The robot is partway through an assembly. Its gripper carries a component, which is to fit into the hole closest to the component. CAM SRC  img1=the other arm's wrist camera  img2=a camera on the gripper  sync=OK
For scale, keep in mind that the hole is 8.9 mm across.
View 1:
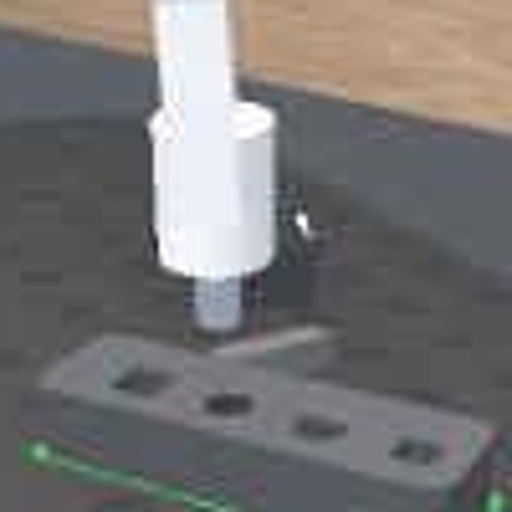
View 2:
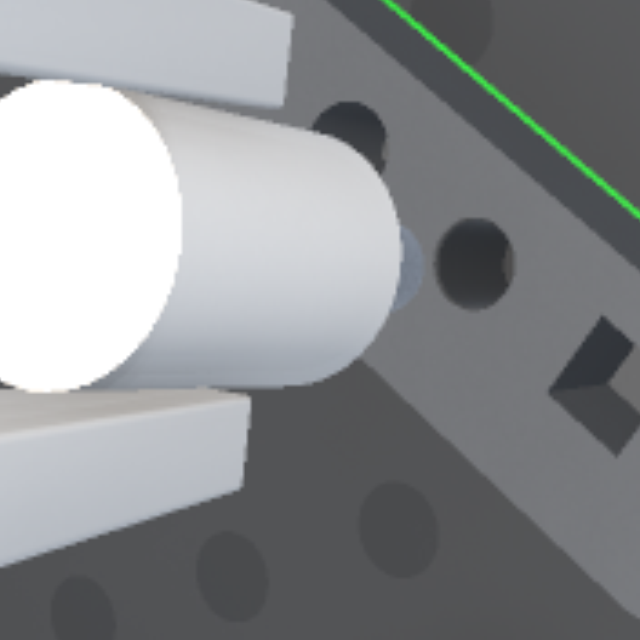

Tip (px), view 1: (218, 319)
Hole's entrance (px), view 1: (229, 403)
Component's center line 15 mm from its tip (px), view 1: (216, 245)
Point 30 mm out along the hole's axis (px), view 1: (225, 257)
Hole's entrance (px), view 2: (473, 263)
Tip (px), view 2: (386, 267)
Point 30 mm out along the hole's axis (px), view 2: (283, 260)
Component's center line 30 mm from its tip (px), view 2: (148, 243)
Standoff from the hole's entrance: 17 mm
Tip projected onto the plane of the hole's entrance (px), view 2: (486, 268)
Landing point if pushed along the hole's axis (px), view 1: (221, 403)
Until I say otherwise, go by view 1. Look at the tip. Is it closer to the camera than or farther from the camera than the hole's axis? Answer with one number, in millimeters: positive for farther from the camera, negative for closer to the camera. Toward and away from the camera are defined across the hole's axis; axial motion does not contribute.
0
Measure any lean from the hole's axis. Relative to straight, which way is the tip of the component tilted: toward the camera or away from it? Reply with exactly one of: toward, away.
away
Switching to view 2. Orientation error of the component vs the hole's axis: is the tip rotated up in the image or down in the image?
Down
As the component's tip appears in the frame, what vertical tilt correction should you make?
Tip tilted up
